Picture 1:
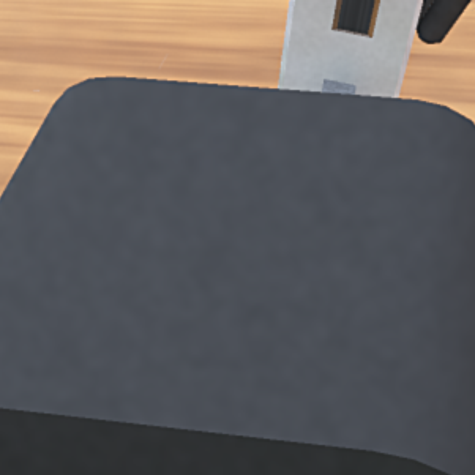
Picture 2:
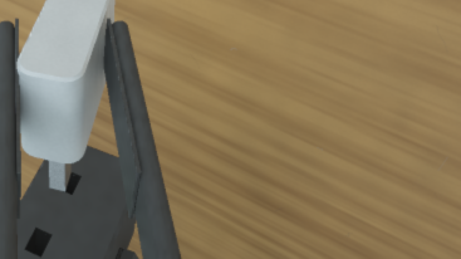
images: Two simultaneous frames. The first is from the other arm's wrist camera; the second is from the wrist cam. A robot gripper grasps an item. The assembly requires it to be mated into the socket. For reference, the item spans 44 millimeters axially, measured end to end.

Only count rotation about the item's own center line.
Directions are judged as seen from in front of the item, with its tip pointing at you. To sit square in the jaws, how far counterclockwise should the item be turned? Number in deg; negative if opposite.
-19
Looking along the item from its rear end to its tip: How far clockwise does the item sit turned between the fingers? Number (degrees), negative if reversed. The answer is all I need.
+19
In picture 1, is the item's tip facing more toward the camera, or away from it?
Toward
